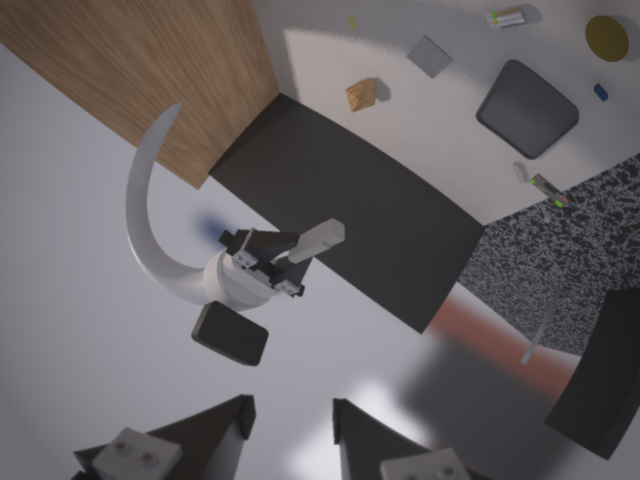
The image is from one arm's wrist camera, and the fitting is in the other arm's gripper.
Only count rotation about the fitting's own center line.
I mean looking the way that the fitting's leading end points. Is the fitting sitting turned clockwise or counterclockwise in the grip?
Clockwise
